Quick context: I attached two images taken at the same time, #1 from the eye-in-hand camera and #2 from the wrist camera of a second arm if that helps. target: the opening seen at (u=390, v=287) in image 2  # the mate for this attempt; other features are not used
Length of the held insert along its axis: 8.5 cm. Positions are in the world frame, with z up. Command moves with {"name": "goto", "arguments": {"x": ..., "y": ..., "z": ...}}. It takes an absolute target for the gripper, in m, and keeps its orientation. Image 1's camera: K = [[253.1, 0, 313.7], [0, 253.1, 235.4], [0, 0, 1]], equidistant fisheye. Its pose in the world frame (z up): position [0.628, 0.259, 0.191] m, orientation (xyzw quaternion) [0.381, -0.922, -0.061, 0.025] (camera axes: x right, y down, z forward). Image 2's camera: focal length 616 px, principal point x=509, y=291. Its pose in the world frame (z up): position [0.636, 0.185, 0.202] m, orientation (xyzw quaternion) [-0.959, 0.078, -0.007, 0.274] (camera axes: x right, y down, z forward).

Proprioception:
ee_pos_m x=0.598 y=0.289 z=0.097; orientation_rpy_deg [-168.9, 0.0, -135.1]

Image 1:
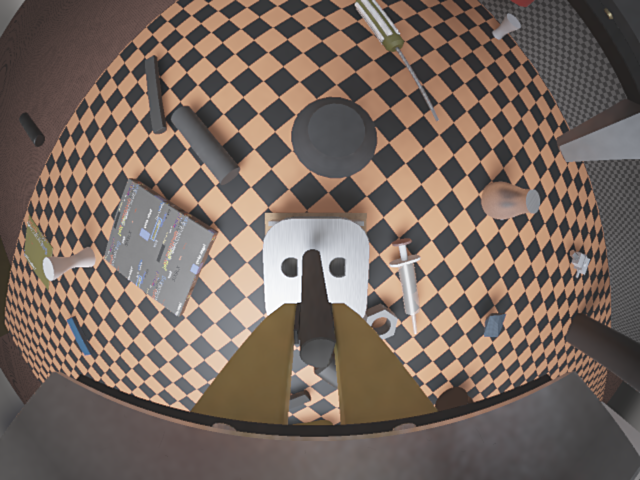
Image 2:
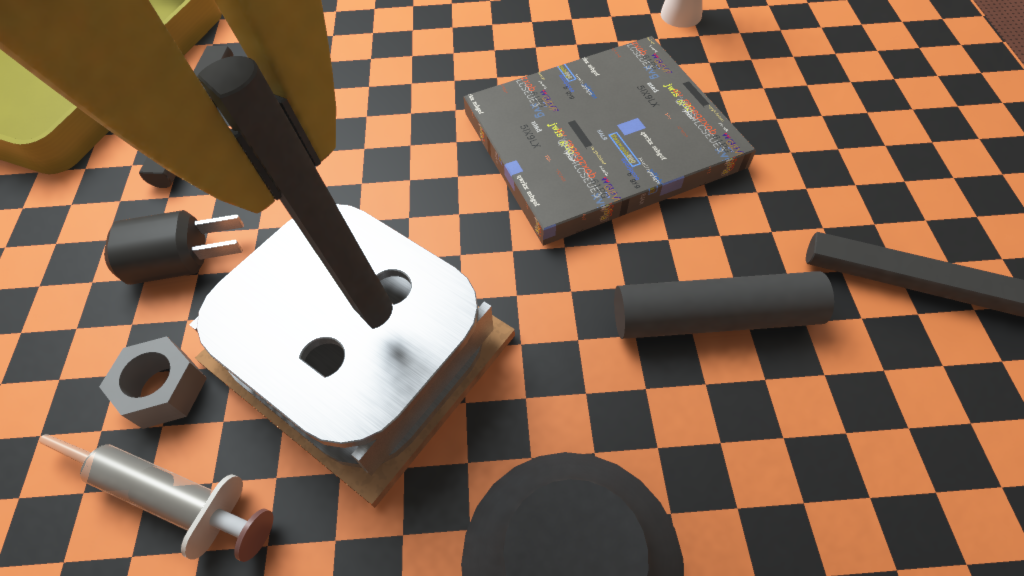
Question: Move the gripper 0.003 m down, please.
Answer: {"name": "goto", "arguments": {"x": 0.598, "y": 0.289, "z": 0.094}}
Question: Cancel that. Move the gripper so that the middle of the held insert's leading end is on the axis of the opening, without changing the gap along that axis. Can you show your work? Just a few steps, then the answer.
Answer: Now at x=0.598 y=0.289 z=0.097
Move by x=0.004 y=0.016 z=0.000
x: 0.598 + 0.004 = 0.602
y: 0.289 + 0.016 = 0.305
z: 0.097 + 0.000 = 0.097
Answer: {"name": "goto", "arguments": {"x": 0.602, "y": 0.305, "z": 0.097}}
